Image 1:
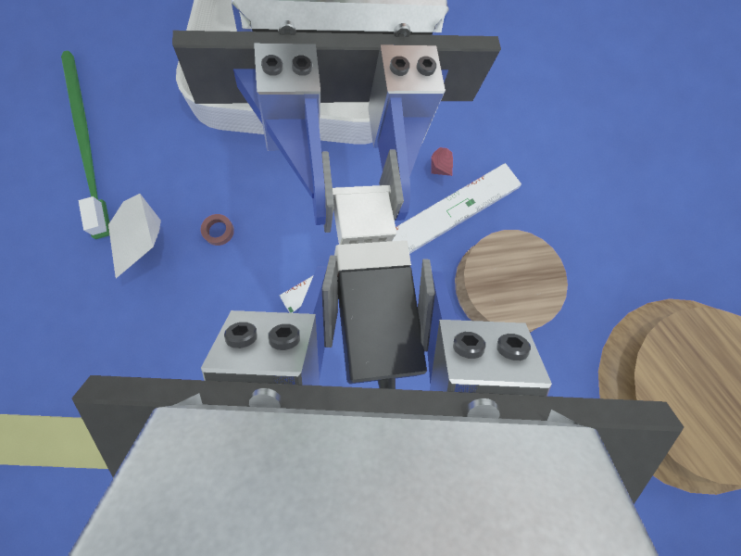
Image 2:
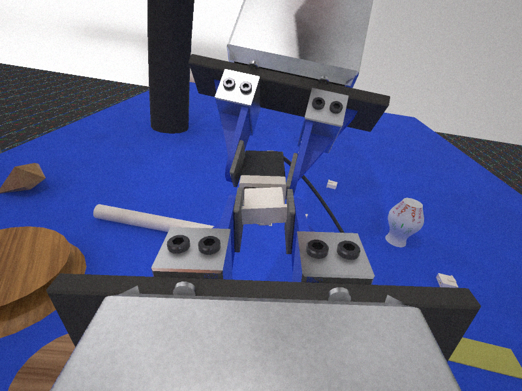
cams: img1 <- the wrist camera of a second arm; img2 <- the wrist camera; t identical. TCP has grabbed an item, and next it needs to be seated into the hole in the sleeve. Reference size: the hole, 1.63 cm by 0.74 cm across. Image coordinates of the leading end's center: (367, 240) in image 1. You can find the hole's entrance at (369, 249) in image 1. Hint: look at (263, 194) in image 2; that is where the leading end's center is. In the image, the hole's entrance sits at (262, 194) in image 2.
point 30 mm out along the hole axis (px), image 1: (357, 156)
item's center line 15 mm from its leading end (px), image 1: (359, 193)
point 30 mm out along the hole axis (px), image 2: (260, 240)
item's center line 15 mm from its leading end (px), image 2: (264, 215)
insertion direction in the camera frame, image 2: [0.03, -0.52, 0.86]
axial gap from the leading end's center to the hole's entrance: 2.1 mm
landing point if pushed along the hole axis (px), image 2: (263, 191)
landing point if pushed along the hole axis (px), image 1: (368, 247)
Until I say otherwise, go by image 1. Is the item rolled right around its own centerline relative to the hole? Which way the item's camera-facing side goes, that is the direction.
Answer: yes
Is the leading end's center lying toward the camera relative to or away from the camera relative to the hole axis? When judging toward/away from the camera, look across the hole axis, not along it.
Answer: toward
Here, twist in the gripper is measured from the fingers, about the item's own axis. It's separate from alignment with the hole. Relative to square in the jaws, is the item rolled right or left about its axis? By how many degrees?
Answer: right, 4 degrees
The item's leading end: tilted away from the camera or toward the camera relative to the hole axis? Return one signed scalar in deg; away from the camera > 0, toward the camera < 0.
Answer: -1
